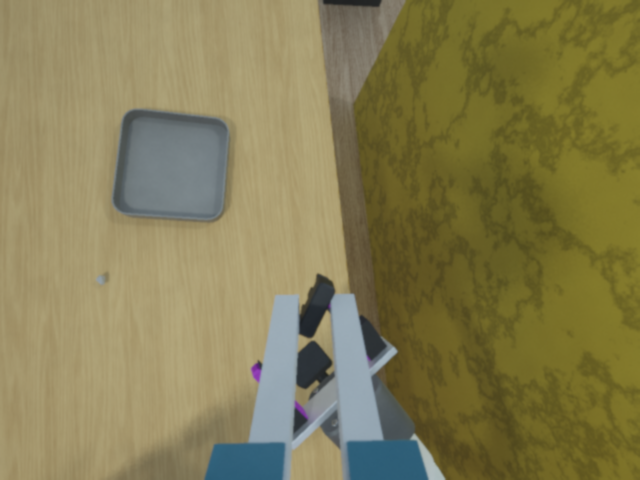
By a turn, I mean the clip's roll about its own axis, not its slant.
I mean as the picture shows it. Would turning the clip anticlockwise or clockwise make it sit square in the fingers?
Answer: Anticlockwise

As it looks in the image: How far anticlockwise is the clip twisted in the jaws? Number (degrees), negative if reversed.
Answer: -25

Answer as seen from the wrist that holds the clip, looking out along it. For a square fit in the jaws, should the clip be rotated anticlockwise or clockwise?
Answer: Anticlockwise
